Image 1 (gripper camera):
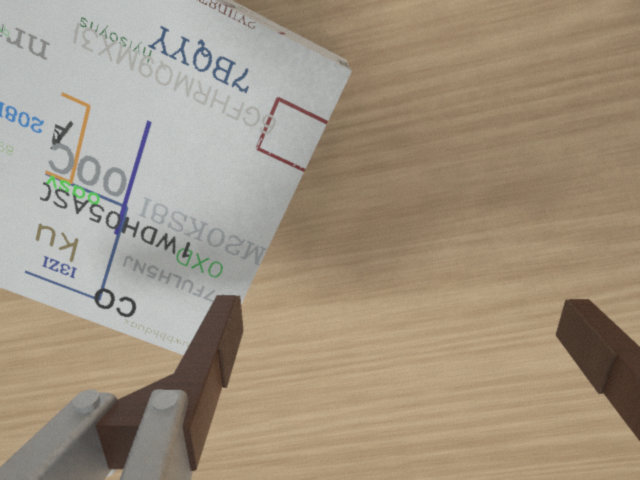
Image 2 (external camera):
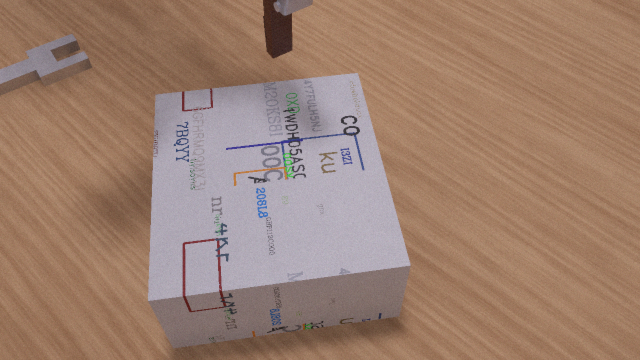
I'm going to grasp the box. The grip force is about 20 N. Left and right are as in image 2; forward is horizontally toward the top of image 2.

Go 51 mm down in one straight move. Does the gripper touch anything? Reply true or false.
true
